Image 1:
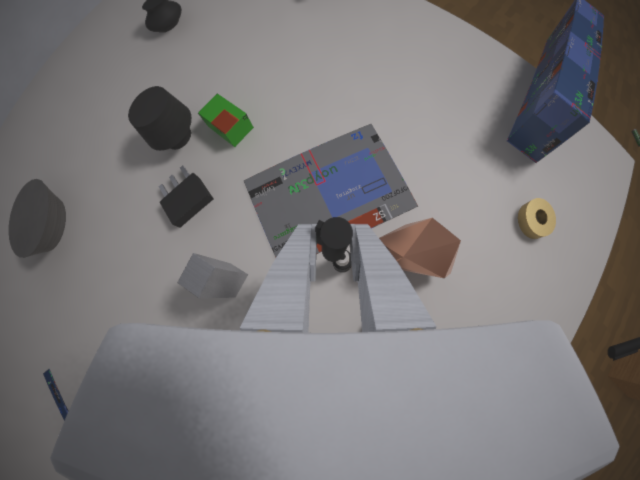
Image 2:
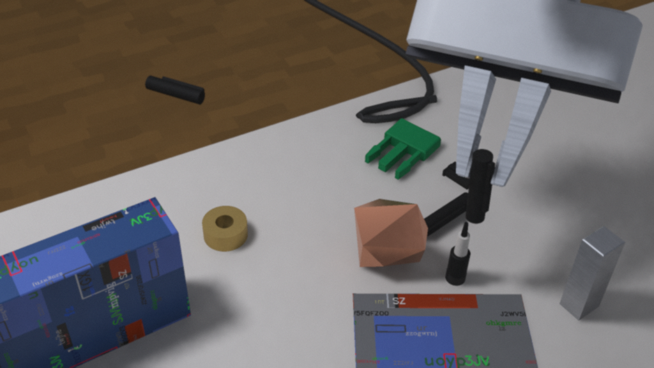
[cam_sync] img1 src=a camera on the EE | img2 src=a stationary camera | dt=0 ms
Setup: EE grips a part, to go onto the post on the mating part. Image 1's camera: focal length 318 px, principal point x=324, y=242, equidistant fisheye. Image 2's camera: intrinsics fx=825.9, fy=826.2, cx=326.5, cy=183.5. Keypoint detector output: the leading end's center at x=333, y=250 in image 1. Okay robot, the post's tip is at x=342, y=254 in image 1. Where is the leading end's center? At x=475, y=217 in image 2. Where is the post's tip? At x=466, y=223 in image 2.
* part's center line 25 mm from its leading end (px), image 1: x=334, y=243
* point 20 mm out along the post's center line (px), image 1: x=341, y=249
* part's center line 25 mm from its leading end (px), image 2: x=478, y=187
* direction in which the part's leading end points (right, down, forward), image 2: [0.03, 0.74, 0.68]
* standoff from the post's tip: 8 mm
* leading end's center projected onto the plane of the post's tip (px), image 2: x=473, y=226
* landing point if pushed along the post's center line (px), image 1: x=333, y=252
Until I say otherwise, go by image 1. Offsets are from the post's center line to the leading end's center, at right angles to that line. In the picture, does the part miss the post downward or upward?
It misses upward in the picture.
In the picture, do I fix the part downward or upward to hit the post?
Fix it downward in the picture.
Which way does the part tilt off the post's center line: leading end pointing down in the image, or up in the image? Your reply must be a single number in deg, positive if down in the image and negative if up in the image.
0
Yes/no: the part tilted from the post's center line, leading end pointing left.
yes
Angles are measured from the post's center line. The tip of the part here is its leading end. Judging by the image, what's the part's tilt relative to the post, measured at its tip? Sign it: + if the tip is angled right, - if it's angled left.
-3°
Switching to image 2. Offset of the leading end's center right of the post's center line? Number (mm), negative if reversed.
4
